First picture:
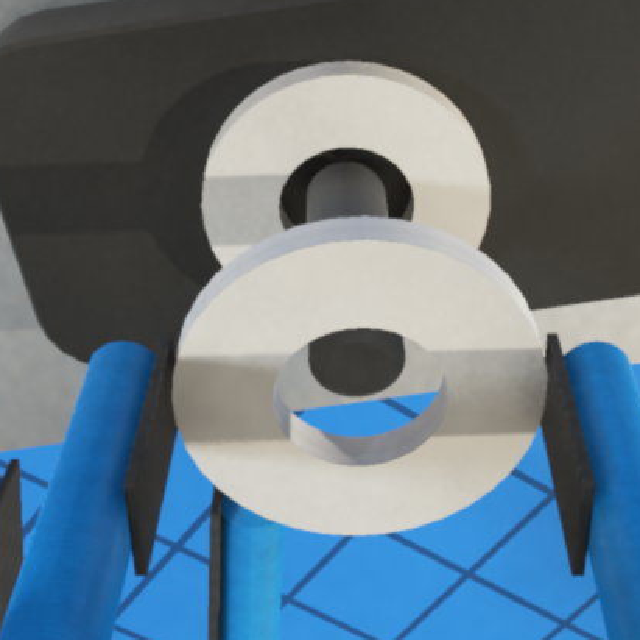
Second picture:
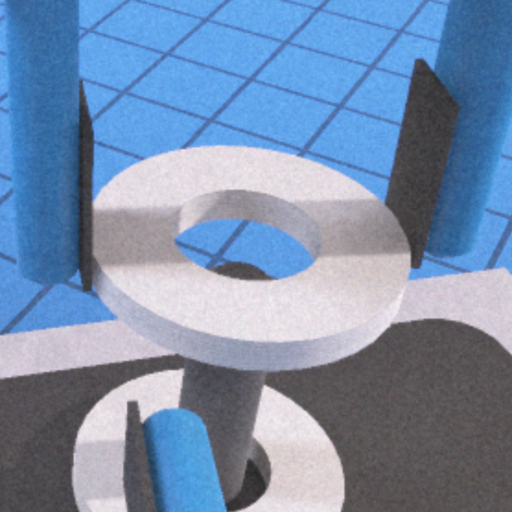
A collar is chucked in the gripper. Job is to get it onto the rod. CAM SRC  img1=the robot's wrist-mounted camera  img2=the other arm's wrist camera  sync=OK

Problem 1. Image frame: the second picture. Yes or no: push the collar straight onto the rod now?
Yes. It's lined up and straight, so guide it straight on.
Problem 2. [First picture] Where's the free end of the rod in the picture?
(357, 369)
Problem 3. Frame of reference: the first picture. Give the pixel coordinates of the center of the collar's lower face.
(359, 371)
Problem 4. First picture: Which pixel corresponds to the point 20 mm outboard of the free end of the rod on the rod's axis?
(367, 506)
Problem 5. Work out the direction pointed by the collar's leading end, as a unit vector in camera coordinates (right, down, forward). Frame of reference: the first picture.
[-0.04, -0.50, 0.87]
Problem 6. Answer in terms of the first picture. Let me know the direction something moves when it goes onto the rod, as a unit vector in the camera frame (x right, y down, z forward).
[-0.04, -0.50, 0.87]
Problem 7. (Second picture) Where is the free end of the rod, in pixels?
(241, 279)
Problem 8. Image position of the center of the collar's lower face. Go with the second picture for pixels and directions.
(241, 262)
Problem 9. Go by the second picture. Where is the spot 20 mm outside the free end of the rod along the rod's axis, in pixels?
(266, 140)
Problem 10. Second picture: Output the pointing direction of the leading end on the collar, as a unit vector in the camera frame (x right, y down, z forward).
[0.00, 0.77, 0.64]
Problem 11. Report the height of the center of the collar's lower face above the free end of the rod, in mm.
1.7 mm
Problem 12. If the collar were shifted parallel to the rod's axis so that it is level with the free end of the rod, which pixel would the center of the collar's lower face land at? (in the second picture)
(239, 273)
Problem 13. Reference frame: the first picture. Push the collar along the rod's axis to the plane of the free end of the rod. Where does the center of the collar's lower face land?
(358, 360)
